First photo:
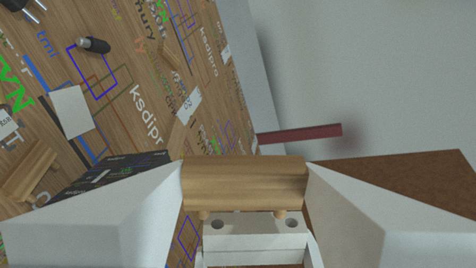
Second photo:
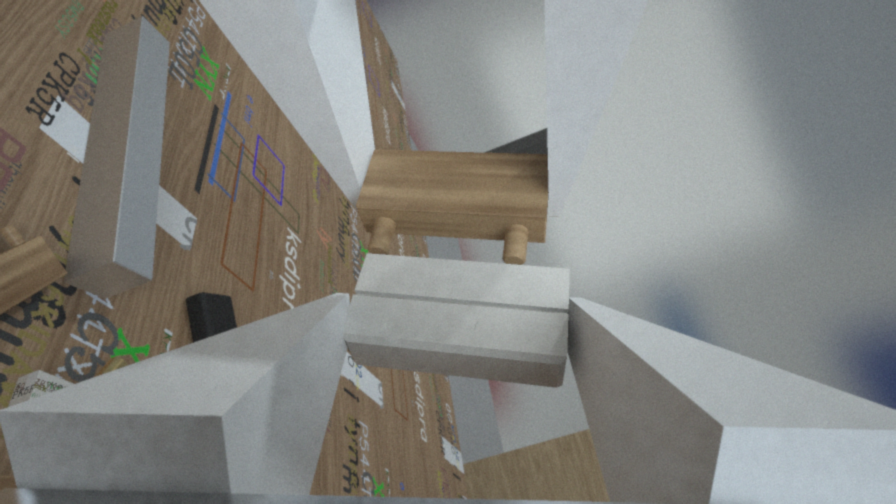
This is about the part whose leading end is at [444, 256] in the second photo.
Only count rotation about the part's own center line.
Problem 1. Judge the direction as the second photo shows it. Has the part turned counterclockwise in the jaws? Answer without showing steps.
No

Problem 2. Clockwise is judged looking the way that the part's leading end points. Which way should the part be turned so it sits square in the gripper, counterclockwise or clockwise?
Clockwise

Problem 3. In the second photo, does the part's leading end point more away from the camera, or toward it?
Toward
